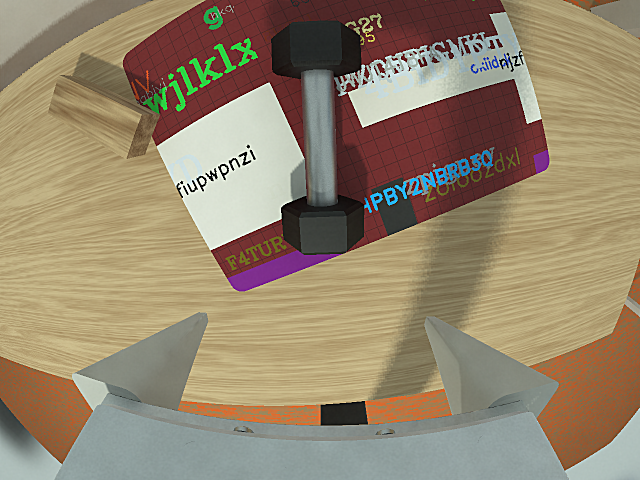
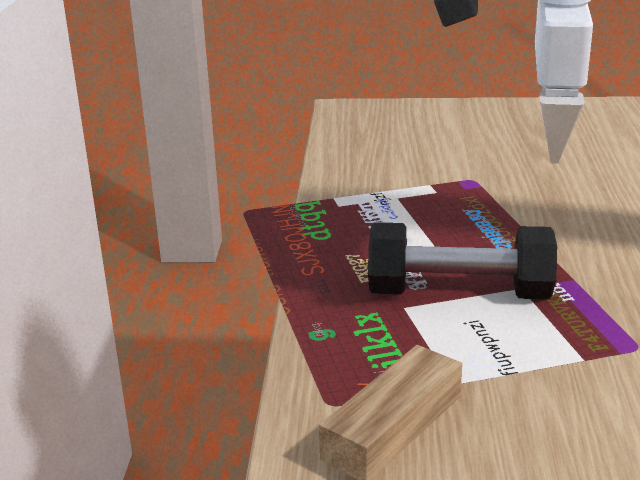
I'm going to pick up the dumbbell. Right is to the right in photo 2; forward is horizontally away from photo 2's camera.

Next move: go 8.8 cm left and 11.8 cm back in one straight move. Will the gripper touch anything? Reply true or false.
false
